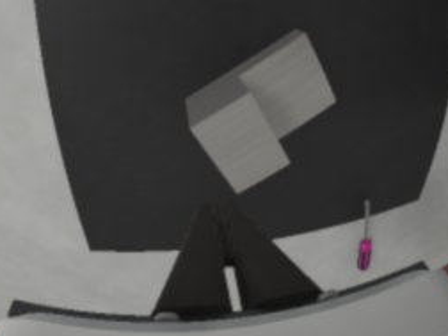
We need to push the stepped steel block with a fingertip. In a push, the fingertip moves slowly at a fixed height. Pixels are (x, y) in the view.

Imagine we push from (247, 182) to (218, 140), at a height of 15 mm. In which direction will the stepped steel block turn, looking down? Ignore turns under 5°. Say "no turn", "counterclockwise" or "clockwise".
clockwise
